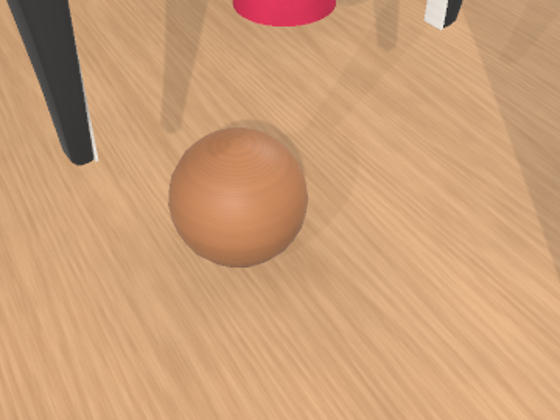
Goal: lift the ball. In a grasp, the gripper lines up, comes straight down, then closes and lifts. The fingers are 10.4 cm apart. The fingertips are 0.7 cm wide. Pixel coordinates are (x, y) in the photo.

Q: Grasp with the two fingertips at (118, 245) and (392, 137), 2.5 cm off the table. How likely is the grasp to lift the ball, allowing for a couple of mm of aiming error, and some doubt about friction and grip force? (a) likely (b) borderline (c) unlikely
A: a
